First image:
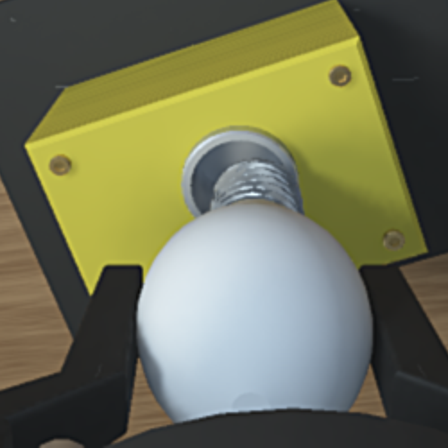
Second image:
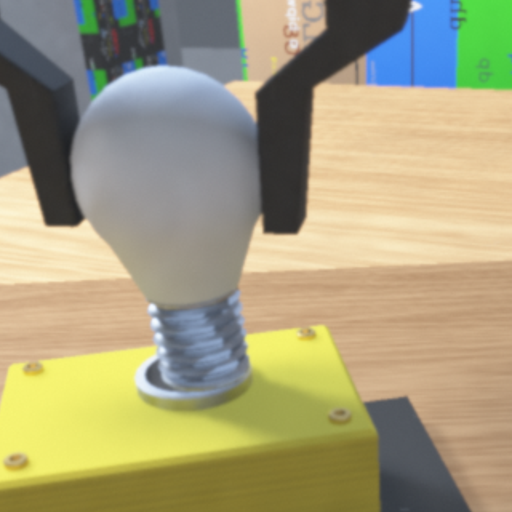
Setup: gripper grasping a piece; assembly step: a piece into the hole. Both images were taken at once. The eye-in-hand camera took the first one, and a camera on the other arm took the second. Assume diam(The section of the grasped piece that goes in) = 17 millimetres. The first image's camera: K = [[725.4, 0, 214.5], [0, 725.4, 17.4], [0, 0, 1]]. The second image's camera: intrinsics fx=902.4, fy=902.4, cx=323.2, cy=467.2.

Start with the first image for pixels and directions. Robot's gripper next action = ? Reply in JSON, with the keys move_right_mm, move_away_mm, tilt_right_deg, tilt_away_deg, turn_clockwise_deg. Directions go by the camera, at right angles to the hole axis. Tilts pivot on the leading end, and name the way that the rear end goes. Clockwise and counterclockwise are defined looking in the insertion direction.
{"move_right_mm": -3.1, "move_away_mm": -2.3, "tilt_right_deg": 2, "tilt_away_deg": 1, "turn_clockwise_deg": 0}
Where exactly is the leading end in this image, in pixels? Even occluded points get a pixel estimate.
x=257, y=198
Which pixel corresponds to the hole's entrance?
x=240, y=186
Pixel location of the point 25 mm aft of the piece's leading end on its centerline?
x=254, y=275
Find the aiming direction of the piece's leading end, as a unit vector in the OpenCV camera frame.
[0.07, -0.22, 0.97]
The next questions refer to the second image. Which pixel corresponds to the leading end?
x=206, y=372
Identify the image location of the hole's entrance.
x=193, y=368
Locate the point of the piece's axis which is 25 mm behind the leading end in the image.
x=183, y=241
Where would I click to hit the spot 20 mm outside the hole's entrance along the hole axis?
x=178, y=267
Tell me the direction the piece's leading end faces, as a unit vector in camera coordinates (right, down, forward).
[0.08, 0.84, 0.54]
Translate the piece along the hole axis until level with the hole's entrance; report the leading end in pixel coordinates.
x=206, y=374
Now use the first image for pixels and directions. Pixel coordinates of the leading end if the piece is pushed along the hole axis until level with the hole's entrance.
x=257, y=197
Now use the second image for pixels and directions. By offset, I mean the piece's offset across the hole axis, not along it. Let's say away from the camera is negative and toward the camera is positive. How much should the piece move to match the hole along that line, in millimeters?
-3.1 mm
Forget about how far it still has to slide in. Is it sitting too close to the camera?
Yes
